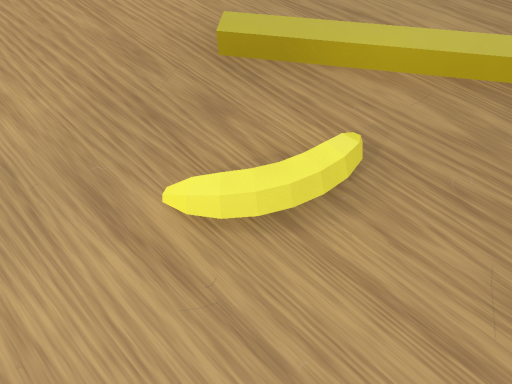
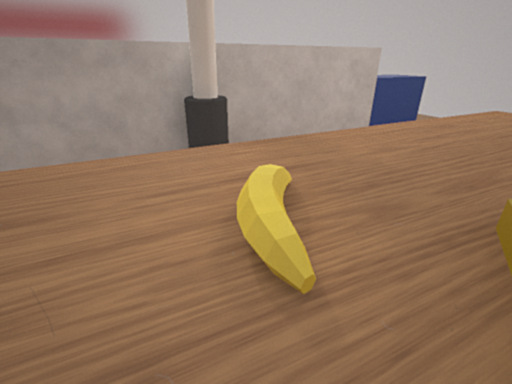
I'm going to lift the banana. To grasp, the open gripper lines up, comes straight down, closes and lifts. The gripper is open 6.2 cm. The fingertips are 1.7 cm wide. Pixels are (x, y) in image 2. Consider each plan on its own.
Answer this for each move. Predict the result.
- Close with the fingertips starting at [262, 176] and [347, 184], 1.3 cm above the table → A finger hits the banana on the way in.
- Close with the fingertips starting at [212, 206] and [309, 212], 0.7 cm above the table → It's held firmly, and lifts cleanly.
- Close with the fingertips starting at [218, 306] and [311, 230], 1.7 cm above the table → A finger catches its edge, and pushes it aside.
